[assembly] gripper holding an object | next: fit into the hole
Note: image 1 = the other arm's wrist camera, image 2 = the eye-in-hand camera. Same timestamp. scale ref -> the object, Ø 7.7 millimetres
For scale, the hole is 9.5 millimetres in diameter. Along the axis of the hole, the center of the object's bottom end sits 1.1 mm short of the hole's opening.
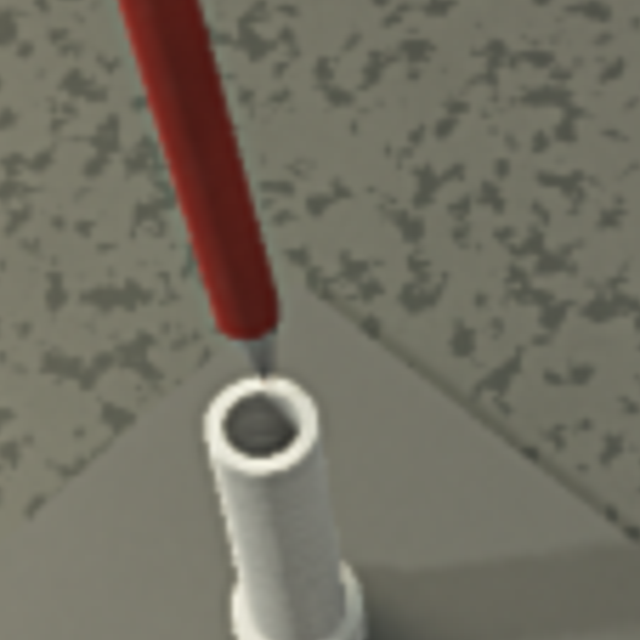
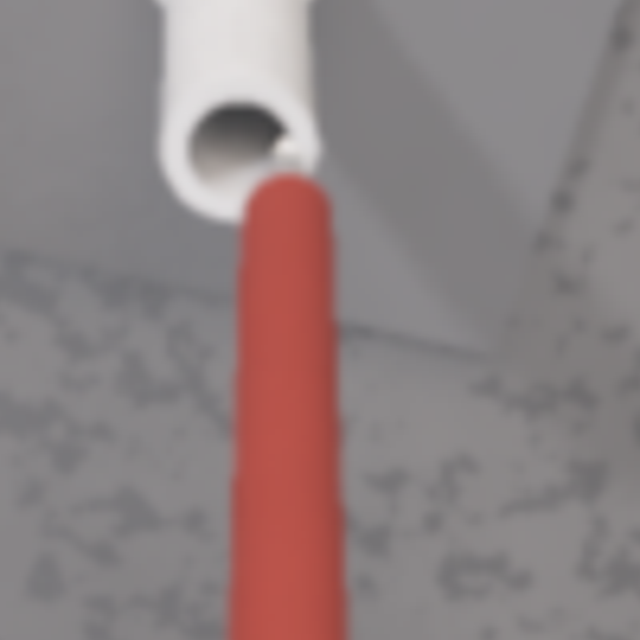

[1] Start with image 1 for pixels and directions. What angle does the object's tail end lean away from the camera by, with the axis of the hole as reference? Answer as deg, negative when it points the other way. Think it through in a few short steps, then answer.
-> Leading end at [269, 389]
50 mm back along its center line: [187, 100]
If it were straight, that would be at [216, 102]
The difference has a component of 6.6 px away from the camera
At about 7.89 px/mm, that's 6.6 / 7.89 = 0.8 mm
Its tail end leans asin(0.8 / 50) = 1° that way, so its leading end points towards the camera
Final answer: 1
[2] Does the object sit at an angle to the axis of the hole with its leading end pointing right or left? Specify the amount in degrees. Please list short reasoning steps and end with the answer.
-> Leading end at [269, 389]
50 mm back along its center line: [187, 100]
If it were straight, that would be at [216, 102]
The difference has a component of 28.2 px left
At about 9.95 px/mm, that's 28.2 / 9.95 = 2.8 mm
Its tail end leans asin(2.8 / 50) = 3° that way, so its leading end points right
Final answer: 3 degrees right
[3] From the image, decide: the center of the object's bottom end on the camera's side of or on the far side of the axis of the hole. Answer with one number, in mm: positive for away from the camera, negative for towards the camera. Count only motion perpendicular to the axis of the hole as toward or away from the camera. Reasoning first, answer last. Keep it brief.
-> Image 1: leading end at [269, 389], hole at [261, 424]
Image 2: leading end at [286, 143], hole at [239, 149]
Let g be the gap along the axis, d the offset away from image 1's camera, and s the offset to the right in image 1
s ≈ 1.7 mm
In image 1 it looks 3.8 mm out along the axis: 0.57 g + 0.82 d = 3.8
In image 2 it looks -0.4 mm out along the axis: 0.44 g - 0.56 d + 0.7 s = -0.4
Solving: g = 1.2 mm, d = 3.8 mm
Final answer: 3.8
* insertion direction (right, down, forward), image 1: [0.02, 0.39, 0.92]
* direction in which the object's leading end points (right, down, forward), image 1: [0.08, 0.39, 0.92]
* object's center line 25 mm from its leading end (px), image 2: [286, 271]
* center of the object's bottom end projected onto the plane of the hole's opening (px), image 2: [286, 137]
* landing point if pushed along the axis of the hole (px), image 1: [271, 395]
